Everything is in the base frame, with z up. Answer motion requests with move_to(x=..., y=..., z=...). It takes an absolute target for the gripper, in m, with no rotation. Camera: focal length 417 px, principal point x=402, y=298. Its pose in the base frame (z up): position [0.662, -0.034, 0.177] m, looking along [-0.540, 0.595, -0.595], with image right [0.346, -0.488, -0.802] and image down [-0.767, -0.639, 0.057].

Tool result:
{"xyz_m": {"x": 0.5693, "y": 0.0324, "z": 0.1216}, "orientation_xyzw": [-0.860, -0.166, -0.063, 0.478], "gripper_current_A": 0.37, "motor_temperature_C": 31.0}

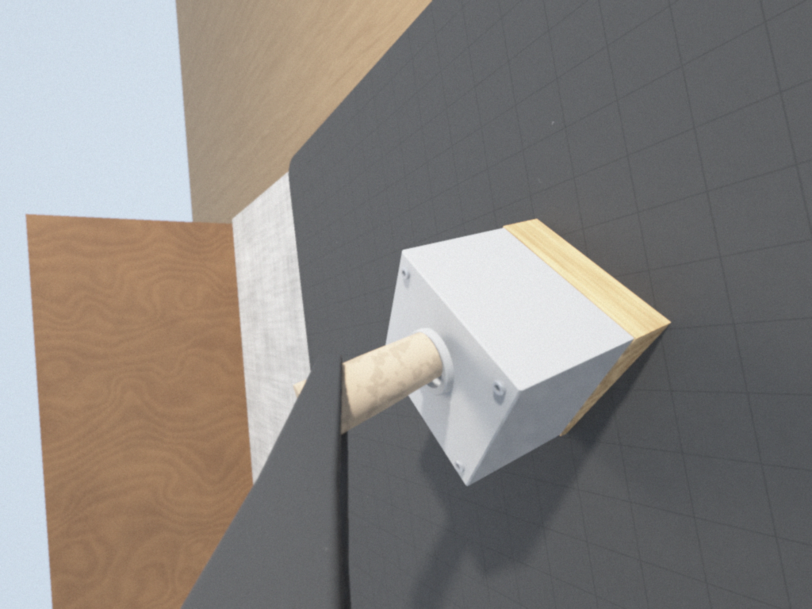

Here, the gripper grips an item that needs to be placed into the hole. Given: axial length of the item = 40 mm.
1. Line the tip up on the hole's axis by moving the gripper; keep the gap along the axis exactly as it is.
move_to(x=0.5609, y=0.0351, z=0.1195)
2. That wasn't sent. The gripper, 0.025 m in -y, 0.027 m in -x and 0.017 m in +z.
move_to(x=0.5423, y=0.0074, z=0.1386)
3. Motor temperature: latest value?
31.0 C
